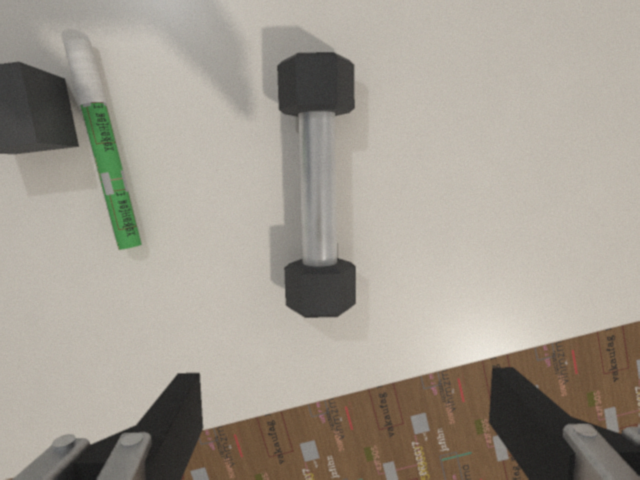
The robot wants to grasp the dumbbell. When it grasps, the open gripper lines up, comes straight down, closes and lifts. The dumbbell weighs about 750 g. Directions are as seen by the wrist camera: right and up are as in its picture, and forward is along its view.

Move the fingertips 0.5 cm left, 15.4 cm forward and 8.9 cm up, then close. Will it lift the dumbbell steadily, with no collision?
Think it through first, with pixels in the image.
Open fingertips: [257, 184] and [392, 183]
Their height above the table: 1.9 cm
Way in: clear.
The fingers overlap it by 1.5 cm from their tips.
Width at the pads: 2.3 cm
Once gripped, the pads press on it head-on.
Weight: about 750 g
Center of mass: [318, 190], 0.4 cm horizontally from the middle of where it's gripped
The pads can hold that.
Answer: Yes

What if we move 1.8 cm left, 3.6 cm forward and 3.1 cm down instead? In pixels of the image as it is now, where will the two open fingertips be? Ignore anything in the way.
[180, 444] and [409, 440]

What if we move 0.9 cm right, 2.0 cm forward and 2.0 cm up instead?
[240, 326] and [491, 322]

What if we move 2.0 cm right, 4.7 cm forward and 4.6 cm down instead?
[279, 466] and [493, 462]

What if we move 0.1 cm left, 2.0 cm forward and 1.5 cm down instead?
[214, 420] and [466, 415]

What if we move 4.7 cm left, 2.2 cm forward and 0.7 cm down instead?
[91, 396] and [340, 391]

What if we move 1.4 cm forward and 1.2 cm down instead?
[212, 419] and [474, 414]

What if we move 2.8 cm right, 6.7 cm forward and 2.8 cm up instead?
[299, 289] and [492, 286]

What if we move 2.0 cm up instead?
[201, 339] and [490, 334]
